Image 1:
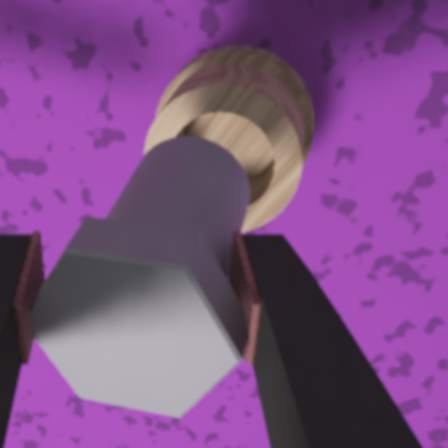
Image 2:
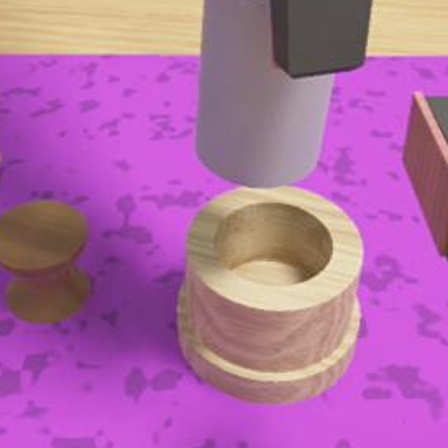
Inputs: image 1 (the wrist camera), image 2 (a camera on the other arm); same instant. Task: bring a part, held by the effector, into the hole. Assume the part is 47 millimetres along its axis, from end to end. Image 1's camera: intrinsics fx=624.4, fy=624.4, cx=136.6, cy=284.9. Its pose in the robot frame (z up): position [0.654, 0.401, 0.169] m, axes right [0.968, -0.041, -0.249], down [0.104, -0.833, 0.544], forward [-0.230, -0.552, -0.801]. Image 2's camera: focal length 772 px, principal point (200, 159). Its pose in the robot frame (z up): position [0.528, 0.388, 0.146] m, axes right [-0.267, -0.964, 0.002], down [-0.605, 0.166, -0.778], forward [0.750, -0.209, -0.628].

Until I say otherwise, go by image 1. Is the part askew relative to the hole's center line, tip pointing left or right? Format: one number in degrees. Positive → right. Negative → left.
0

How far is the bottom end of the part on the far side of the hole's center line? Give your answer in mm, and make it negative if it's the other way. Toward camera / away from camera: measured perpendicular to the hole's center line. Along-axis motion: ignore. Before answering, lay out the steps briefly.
Image 1: tip at (192, 187), hole at (220, 164)
Image 2: tip at (255, 155), hole at (273, 241)
Let g be the gap along the axis, d the offset away from image 1's camera, and s the offset to the right in image 1
s ≈ -3.8 mm
In image 1 it looks 5.9 mm out along the axis: 0.4 g + 0.91 d + 0.03 s = 5.9
In image 2 it looks 15.8 mm out along the axis: 0.71 g + 0.05 d + 0.7 s = 15.8
Solving: g = 26.4 mm, d = -5.0 mm
=> -5.0

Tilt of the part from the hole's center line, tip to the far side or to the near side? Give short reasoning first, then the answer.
Tip at (192, 187)
30 mm back along its center line: (156, 272)
If it were straight, that would be at (159, 264)
The difference has a component of 8.1 px to the far side
At about 5.1 px/mm, that's 8.1 / 5.1 = 1.6 mm
Its tail end leans asin(1.6 / 30) = 3° that way, so its tip points to the near side
=> Near side

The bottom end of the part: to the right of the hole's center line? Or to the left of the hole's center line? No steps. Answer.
Left

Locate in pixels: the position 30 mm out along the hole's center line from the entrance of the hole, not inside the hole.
(199, 223)

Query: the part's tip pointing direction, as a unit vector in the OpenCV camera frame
[0.27, -0.58, 0.77]

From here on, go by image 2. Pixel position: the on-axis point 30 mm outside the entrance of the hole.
(283, 128)

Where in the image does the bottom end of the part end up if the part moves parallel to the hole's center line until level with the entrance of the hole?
(249, 253)

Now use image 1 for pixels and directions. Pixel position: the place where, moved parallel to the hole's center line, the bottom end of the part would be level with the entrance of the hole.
(212, 139)
